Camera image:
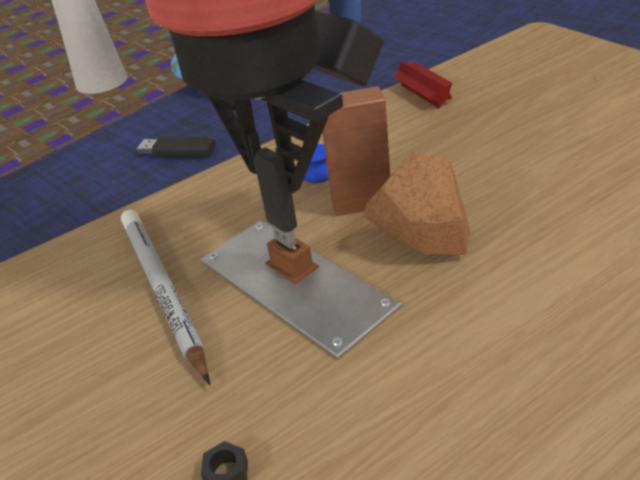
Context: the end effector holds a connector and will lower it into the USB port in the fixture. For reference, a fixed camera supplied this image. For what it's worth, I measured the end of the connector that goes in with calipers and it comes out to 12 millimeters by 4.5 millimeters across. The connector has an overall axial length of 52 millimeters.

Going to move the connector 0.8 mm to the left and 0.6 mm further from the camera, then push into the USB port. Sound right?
Not yet. That move goes the wrong way. Tilt the connector's top 3° further from the camera, pivoting on its lower end. Move the connector 0.8 mm to the right and 0.6 mm further from the camera. Then guide it straight in.
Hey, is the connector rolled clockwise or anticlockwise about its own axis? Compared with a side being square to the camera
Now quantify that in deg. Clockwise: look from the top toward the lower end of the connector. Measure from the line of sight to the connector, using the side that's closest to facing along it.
34° anticlockwise
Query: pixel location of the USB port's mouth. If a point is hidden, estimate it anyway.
[287, 244]
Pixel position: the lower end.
[285, 241]
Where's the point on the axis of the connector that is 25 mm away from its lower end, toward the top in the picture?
[277, 202]
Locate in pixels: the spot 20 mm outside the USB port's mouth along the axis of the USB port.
[281, 212]
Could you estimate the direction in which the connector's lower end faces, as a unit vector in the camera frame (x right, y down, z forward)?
[0.11, 0.74, 0.66]
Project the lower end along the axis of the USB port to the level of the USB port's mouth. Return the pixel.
[286, 245]
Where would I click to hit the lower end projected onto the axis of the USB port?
[287, 240]
